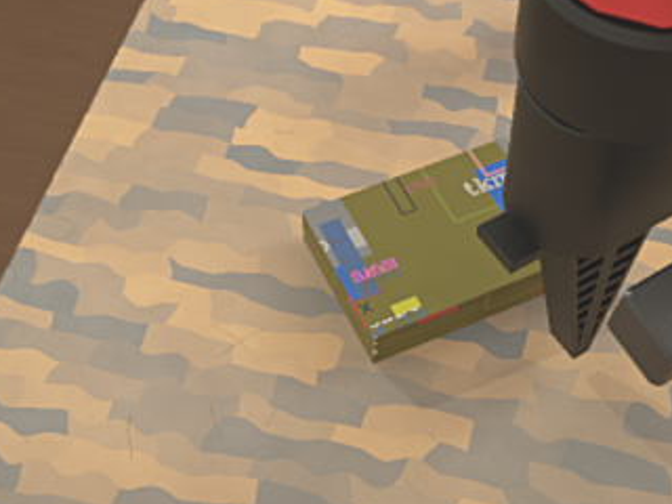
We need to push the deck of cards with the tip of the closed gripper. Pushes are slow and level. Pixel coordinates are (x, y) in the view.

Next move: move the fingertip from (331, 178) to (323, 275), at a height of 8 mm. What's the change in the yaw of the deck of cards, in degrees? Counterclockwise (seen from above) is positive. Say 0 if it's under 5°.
29

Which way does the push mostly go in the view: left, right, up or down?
down
